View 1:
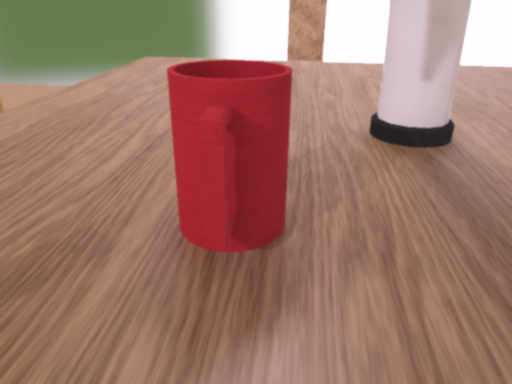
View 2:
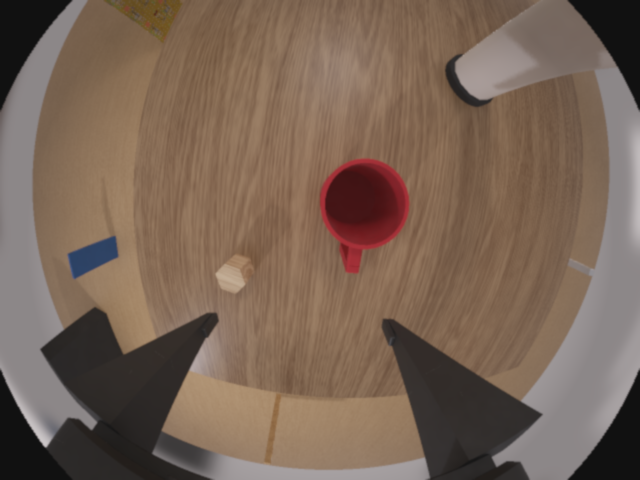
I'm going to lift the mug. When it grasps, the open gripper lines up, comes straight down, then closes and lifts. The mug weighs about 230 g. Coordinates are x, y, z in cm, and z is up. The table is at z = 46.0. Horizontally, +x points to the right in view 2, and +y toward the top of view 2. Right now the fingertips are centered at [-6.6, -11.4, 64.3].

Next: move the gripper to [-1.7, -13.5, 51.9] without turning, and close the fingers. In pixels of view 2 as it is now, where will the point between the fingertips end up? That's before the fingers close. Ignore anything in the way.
[353, 269]

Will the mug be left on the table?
Yes.

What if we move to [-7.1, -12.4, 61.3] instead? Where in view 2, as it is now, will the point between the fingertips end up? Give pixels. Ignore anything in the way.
[294, 308]

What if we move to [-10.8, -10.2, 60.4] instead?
[240, 271]
